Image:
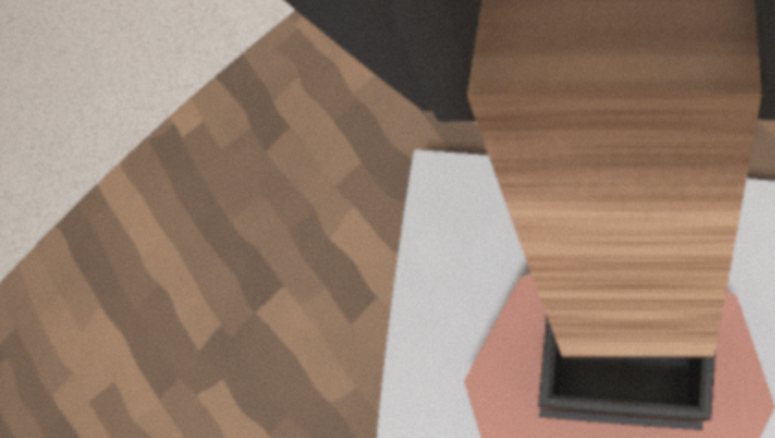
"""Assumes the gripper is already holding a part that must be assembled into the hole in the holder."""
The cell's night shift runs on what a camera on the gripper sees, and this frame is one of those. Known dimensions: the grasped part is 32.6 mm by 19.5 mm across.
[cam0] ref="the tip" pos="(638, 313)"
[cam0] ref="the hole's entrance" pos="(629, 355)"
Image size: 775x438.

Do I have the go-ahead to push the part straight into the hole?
Not yet. Tilt the part's top 4.1 degrees right and 11.6 degrees down in the image, pivoting on its tip. Twist it 3.7 degrees clockwise, as seen from its top. Move the part 1 mm left and 8 mm down in the image. Then push it straight in.

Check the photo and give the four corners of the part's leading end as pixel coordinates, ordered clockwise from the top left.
(566, 272), (712, 272), (714, 356), (562, 355)

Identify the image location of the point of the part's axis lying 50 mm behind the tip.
(630, 209)

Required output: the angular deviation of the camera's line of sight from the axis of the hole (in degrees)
5.7 degrees

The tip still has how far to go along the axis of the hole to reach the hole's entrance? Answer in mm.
Can't tell exactly when looking along the axis: about 8 to 29 mm. A side view would settle it.

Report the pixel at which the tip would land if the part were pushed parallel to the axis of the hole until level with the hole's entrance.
(635, 322)
